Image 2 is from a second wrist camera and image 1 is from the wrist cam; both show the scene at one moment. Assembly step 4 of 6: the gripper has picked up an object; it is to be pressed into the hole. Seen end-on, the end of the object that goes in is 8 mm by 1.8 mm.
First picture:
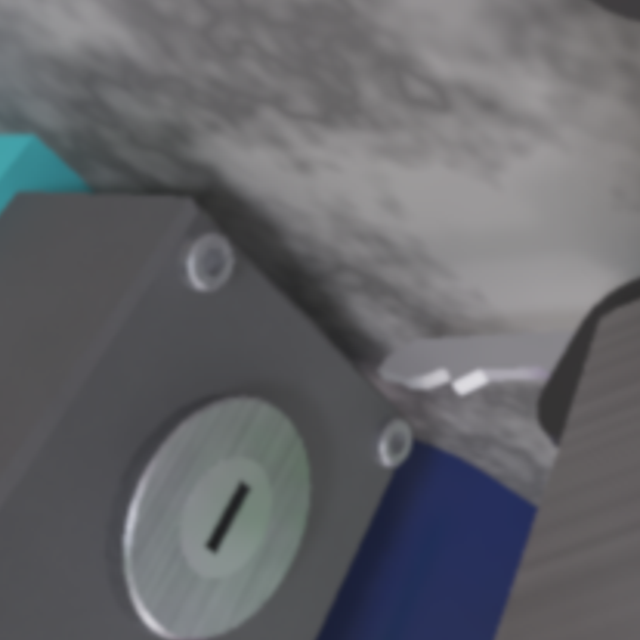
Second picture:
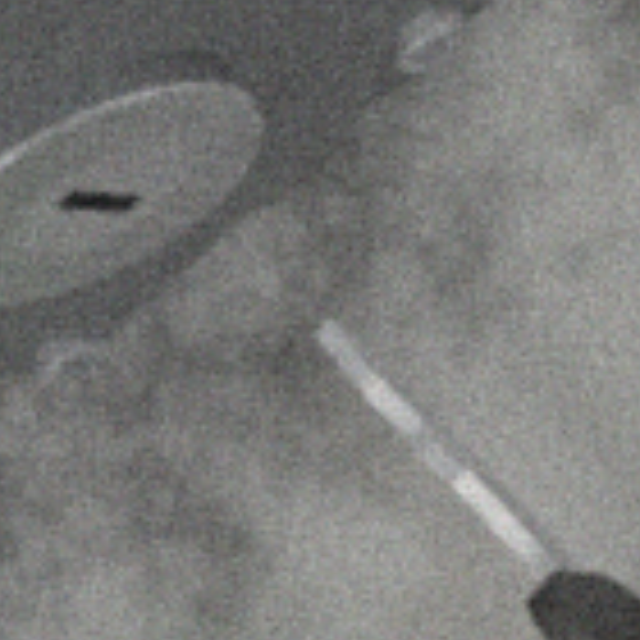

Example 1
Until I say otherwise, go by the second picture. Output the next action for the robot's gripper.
Tilt the object's back end 10.4 degrees left and 5.7 degrees to the far side, pivoting on its tip. Twist it 10.7 degrees counterclockwise, as seen from its back end. Shift the object 10.2 mm left and 19.9 mm to the near side. Then slide it straight in.
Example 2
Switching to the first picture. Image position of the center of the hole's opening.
(228, 516)
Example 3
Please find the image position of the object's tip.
(386, 368)
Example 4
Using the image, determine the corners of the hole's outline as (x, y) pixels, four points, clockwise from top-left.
(240, 479), (251, 488), (215, 554), (203, 546)
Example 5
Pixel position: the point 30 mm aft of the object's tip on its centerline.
(564, 361)
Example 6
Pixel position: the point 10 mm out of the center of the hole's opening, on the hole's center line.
(291, 528)
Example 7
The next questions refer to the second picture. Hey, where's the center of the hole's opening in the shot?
(99, 201)
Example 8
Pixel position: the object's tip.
(328, 328)
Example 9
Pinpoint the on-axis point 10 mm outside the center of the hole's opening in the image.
(163, 307)
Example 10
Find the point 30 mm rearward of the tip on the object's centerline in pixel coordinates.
(561, 577)
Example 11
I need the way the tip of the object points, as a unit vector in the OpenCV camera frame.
[-0.69, -0.69, 0.24]
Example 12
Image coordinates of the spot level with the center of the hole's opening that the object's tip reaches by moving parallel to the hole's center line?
(262, 222)
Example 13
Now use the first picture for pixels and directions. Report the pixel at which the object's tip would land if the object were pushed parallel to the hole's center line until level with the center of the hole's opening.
(319, 360)
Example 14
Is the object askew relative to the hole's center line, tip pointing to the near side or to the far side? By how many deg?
Far side, 10.9 degrees
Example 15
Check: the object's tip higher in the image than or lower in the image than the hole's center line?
Higher
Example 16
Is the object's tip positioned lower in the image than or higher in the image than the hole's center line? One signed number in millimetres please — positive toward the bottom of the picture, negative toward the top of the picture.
-20.3
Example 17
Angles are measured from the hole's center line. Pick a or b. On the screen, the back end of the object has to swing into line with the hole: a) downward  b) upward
a
